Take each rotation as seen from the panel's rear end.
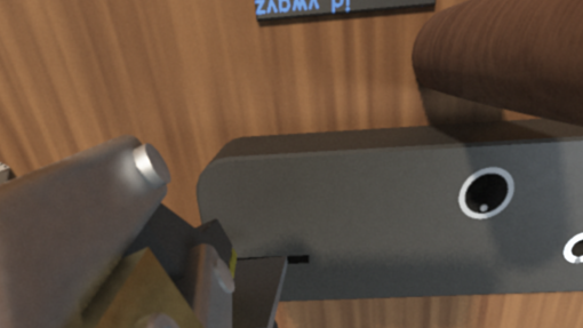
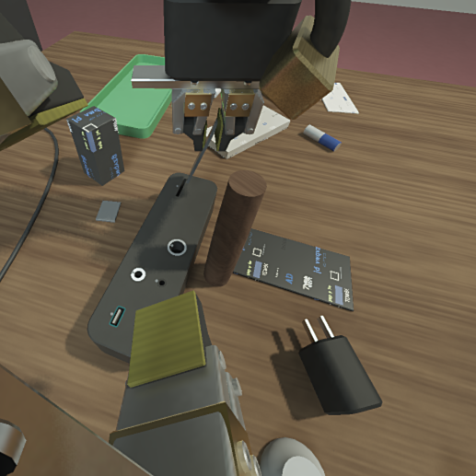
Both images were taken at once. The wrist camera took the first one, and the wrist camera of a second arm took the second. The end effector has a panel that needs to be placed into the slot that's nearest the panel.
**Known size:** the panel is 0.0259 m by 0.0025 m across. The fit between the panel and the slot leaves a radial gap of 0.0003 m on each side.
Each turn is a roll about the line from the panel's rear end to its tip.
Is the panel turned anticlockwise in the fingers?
No

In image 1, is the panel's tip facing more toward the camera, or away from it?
Away
